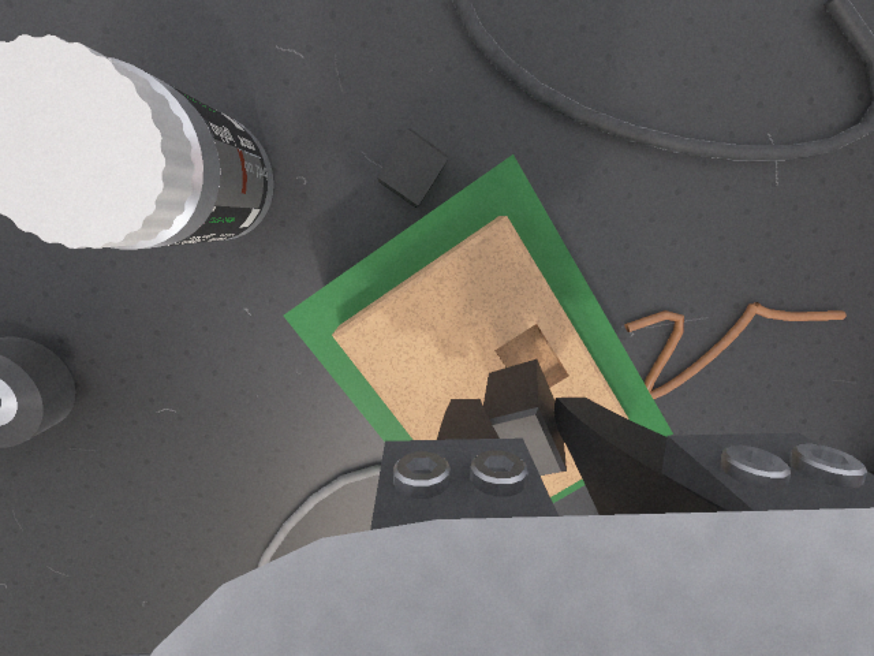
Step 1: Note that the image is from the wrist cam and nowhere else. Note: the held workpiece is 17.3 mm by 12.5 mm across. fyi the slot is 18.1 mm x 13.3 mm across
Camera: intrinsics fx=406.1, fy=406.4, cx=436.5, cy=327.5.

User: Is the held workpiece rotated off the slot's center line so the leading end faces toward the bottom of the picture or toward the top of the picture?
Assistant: Up

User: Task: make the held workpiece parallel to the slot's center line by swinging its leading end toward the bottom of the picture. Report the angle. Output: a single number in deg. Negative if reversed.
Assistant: 11

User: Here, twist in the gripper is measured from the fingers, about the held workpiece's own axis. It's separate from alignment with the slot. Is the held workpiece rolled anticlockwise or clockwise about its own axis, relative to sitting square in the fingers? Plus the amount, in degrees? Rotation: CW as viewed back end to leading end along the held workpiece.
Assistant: Anticlockwise, 26 deg

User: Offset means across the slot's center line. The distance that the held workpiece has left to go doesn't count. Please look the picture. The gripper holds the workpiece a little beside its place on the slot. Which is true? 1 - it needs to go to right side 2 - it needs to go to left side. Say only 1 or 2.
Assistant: 1

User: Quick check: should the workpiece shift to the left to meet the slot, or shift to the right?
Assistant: It should shift to the right.

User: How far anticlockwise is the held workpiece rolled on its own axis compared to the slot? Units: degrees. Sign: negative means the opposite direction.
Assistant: -9

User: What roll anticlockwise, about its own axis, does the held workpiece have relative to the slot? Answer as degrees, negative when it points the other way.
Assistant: -9

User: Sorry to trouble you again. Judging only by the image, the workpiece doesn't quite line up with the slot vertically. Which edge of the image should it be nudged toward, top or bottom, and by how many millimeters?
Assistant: Top, 4.2 mm

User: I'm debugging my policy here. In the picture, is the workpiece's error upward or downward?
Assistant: Downward

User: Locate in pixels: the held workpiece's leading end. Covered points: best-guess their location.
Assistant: (525, 391)

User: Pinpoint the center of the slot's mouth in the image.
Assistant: (532, 363)

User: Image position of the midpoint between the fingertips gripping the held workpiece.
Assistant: (516, 409)

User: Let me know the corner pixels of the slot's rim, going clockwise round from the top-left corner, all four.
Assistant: (494, 350), (536, 323), (569, 375), (528, 401)

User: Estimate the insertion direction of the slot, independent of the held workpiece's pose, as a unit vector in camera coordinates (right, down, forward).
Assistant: [-0.04, -0.26, 0.97]

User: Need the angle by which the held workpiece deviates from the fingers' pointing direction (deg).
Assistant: 18 deg

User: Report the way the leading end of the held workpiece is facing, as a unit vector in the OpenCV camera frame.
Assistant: [0.20, -0.44, 0.88]

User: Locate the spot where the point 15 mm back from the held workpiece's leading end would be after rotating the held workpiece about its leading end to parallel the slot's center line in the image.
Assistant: (542, 420)

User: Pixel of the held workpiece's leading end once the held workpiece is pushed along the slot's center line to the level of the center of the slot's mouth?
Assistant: (516, 378)
